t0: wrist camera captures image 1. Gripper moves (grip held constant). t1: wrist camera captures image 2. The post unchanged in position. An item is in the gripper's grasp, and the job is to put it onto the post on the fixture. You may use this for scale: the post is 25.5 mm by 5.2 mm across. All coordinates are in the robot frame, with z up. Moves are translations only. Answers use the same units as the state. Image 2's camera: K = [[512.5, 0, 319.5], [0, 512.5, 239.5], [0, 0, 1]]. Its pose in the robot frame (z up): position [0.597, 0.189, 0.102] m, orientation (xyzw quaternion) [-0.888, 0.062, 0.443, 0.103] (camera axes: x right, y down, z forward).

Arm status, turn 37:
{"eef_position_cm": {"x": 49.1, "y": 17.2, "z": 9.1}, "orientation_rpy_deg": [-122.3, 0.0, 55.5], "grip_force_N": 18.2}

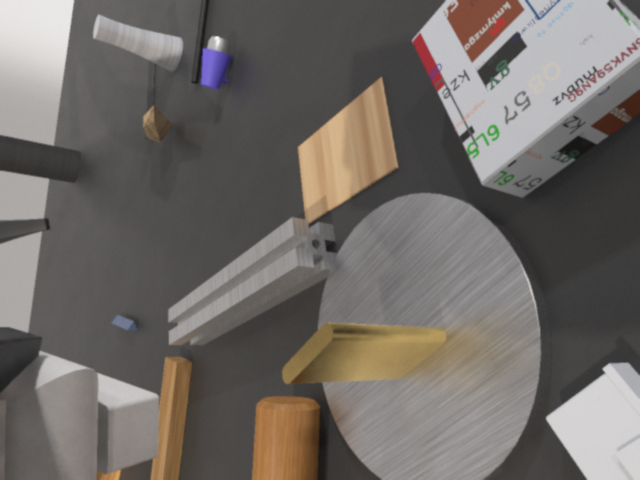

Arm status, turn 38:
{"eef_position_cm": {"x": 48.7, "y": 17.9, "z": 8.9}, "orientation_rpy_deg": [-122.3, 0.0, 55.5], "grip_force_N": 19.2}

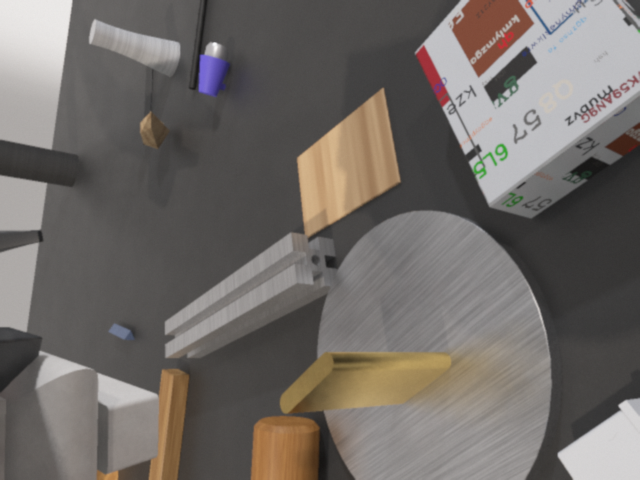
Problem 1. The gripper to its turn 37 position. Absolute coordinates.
{"x": 49.1, "y": 17.2, "z": 9.1}
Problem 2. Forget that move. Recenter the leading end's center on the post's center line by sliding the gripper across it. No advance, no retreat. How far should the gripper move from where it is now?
{"x": 0.5, "y": 0.3, "z": 0.0}
